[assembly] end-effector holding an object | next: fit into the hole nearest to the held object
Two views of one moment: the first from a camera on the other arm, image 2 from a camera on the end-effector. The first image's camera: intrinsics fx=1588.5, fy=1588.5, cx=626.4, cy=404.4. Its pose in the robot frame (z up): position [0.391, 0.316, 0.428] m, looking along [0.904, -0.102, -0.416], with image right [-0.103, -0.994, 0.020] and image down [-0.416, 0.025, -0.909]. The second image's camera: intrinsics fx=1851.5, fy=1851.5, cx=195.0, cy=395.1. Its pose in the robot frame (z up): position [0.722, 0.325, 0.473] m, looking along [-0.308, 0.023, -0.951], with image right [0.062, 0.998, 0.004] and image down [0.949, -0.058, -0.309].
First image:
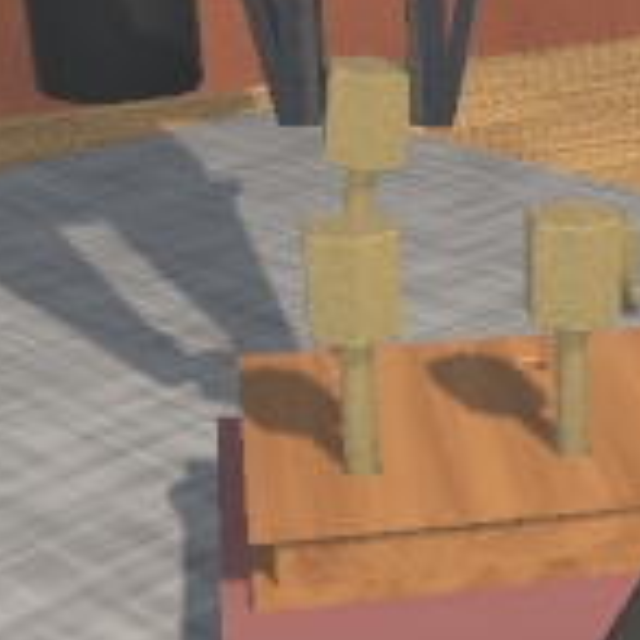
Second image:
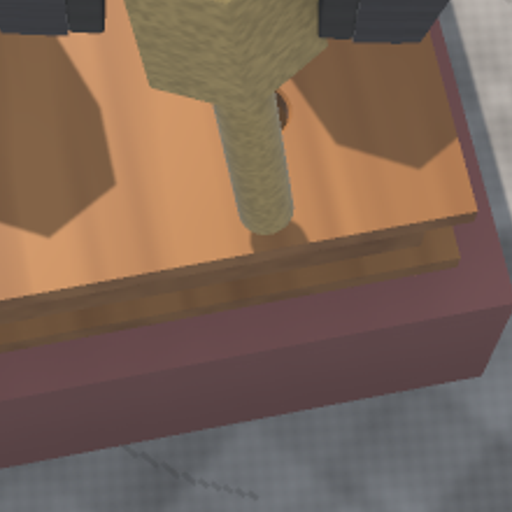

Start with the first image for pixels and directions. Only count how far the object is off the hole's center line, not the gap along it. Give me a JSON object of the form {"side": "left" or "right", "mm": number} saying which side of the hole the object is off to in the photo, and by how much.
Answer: {"side": "right", "mm": 1.1}

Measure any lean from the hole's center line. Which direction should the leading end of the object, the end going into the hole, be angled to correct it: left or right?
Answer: right

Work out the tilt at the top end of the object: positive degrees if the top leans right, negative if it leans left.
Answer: +7°

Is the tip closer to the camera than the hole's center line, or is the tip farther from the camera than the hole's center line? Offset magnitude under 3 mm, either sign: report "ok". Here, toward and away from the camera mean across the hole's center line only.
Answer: farther

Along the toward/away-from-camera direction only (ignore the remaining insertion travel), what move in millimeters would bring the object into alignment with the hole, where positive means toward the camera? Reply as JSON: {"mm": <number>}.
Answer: {"mm": 10.9}

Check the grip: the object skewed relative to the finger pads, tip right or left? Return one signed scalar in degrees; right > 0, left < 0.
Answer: -7

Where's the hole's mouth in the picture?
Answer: (344, 379)

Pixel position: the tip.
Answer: (348, 343)

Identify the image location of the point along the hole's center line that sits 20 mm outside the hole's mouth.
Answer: (337, 269)

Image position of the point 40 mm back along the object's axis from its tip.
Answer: (364, 124)

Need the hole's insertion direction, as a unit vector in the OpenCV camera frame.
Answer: [-0.02, 0.91, 0.42]

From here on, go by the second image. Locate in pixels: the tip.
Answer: (266, 211)

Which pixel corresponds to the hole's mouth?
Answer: (259, 111)

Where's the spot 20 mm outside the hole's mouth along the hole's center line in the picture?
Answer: (268, 1)

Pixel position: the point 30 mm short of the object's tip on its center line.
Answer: (233, 49)

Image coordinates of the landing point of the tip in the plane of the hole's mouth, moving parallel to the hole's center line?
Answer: (265, 220)

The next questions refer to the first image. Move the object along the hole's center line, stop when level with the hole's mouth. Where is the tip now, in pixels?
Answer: (348, 354)
